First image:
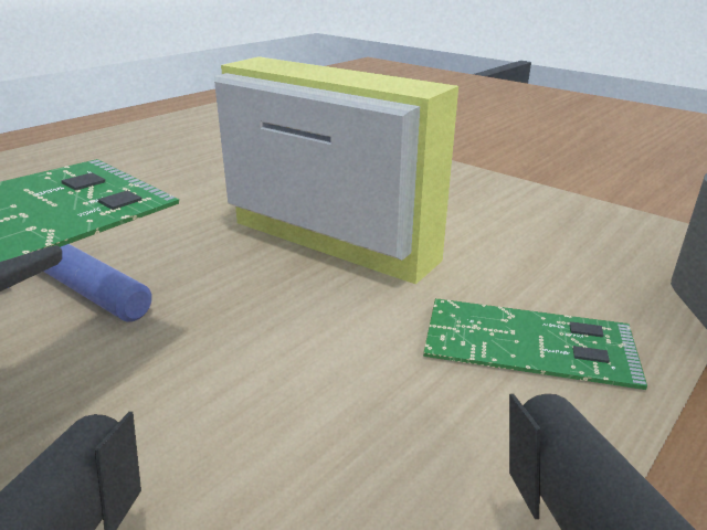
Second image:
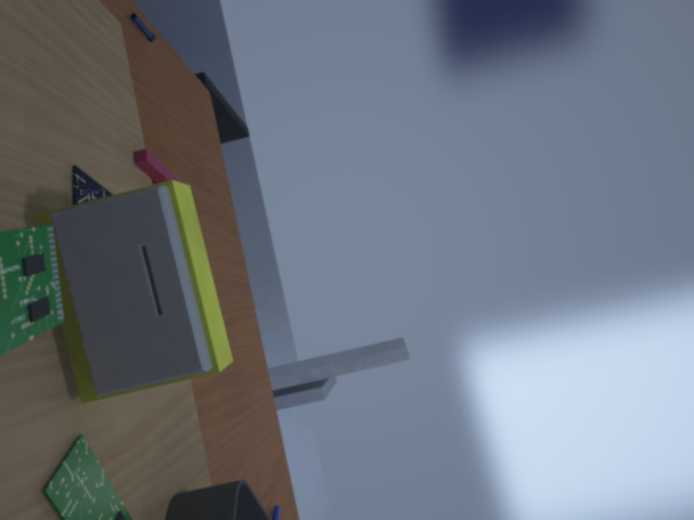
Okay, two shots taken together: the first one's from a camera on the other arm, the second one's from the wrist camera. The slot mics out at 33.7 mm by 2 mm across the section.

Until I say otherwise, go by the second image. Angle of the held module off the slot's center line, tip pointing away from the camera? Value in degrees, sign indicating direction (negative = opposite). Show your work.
If it were straight, the held module would be seen about 34° from end-on
It's seen about 27° from end-on
Its tail end leans 34 - 27 = 7° closer to the camera, so its tip points farther from the camera
Final answer: 7

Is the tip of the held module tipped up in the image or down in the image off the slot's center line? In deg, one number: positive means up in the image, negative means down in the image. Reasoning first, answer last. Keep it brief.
Tip at [56, 273]
20 mm back along its center line: [22, 285]
If it were straight, that would be at [12, 278]
The difference has a component of 8.3 px down in the image
At about 3.36 px/mm, that's 8.3 / 3.36 = 2.5 mm
Its tail end leans asin(2.5 / 20) = 7° that way, so its tip points up in the image
Final answer: 7

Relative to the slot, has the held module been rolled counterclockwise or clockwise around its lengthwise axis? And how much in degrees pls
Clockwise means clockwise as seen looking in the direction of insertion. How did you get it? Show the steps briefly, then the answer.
Across its tip, its midline runs from [50, 224] to [62, 321]
Matched to the slot, that would run from [40, 226] to [72, 320]
So it's rolled about 12° clockwise
Final answer: Clockwise, 12°
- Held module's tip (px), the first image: [137, 180]
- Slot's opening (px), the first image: [294, 132]
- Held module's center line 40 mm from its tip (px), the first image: [17, 215]
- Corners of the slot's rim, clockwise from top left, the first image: [261, 122], [329, 137], [329, 142], [261, 127]
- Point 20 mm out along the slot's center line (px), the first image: [258, 145]
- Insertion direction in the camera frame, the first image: [0.57, -0.41, 0.72]
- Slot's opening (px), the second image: [151, 280]
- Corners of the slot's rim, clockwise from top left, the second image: [140, 246], [144, 245], [161, 314], [157, 315]
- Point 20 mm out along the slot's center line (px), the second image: [130, 283]
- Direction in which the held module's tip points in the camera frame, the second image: [-0.09, -0.14, 0.99]
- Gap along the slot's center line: 66.3 mm
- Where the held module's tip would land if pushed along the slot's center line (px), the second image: [147, 265]
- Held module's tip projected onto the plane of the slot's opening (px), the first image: [279, 129]
